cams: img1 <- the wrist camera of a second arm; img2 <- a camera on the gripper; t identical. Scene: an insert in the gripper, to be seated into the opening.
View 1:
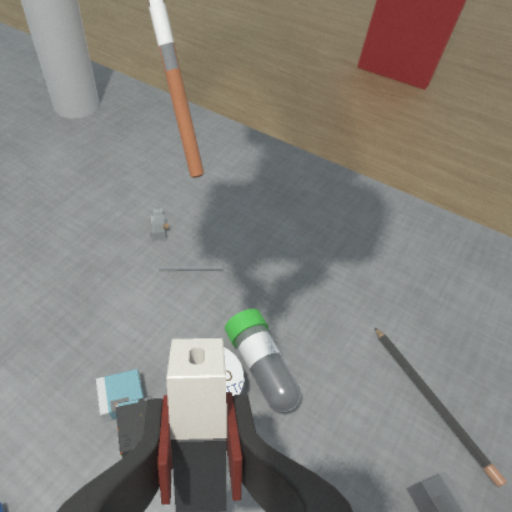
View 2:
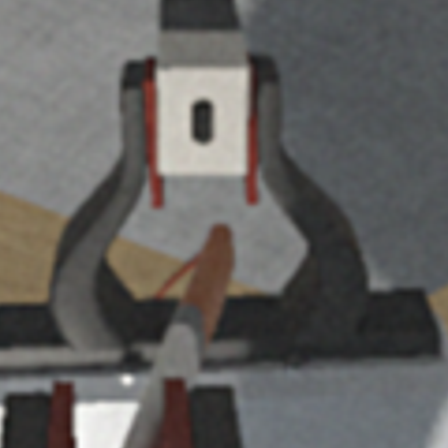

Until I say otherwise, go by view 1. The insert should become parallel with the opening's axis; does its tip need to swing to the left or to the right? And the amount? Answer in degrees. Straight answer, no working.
12° left

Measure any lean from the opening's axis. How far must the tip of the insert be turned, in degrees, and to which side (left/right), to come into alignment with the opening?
12 degrees, left
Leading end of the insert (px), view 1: (197, 175)
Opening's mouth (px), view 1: (196, 355)
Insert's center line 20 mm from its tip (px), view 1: (176, 88)
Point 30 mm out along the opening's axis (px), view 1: (193, 258)
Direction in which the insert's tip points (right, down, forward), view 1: [0.22, 0.90, 0.38]
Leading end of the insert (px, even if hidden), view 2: (222, 247)
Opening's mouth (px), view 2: (202, 121)
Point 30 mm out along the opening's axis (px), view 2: (207, 190)
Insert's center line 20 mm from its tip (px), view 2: (196, 318)
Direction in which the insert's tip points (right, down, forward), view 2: [0.22, -0.29, 0.93]
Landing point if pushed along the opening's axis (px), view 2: (211, 116)
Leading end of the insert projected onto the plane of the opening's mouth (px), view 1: (202, 353)
